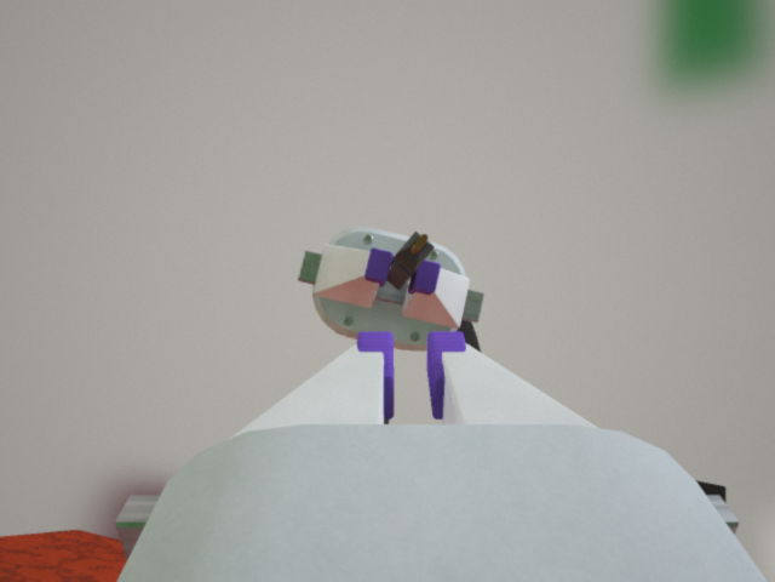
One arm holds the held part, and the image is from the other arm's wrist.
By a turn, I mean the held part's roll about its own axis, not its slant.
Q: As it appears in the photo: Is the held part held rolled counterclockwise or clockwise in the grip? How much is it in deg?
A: 27 degrees clockwise
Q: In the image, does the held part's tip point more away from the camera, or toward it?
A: Toward
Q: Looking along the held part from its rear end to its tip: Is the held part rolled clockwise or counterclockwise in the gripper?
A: Counterclockwise
